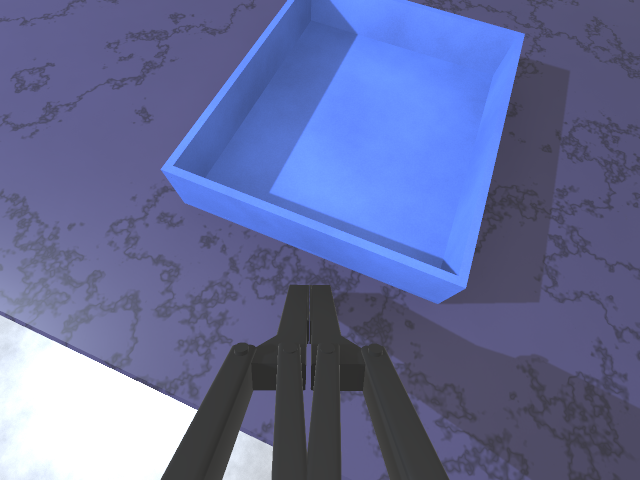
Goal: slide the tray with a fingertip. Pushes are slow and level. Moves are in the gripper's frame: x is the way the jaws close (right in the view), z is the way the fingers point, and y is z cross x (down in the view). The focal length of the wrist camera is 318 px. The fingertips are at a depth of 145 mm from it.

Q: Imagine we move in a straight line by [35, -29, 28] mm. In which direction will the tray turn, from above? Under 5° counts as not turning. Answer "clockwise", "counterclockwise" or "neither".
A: counterclockwise

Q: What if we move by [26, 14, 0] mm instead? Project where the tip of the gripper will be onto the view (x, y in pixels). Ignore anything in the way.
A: [364, 321]

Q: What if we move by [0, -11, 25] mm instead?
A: [310, 251]
